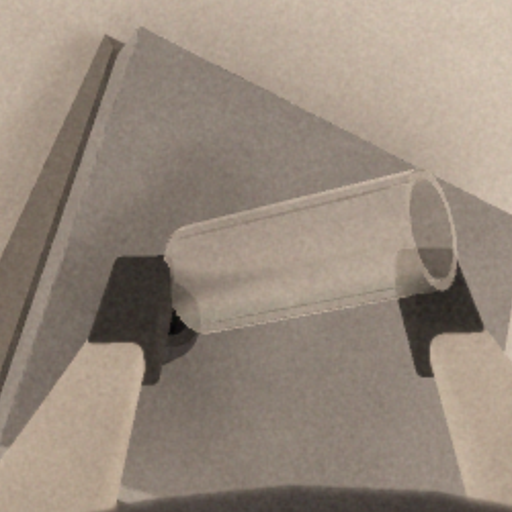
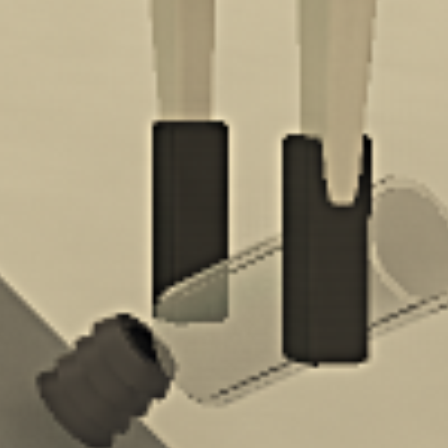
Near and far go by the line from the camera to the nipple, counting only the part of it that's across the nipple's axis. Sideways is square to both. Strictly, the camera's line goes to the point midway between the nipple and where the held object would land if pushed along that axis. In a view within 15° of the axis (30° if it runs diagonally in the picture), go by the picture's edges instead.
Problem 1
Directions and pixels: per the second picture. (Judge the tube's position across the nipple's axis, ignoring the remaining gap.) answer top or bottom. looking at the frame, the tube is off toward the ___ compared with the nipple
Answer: bottom

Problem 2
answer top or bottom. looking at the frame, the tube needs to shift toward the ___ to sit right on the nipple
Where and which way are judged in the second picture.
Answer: top

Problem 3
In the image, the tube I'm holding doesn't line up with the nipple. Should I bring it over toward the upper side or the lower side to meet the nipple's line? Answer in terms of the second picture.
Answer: upper

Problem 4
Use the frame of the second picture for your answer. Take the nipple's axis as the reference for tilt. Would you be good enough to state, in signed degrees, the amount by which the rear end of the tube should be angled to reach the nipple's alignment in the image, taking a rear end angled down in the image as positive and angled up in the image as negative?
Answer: -12°

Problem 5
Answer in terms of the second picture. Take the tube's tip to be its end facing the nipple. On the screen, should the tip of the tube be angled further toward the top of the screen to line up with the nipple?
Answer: No

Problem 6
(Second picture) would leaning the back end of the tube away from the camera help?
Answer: yes
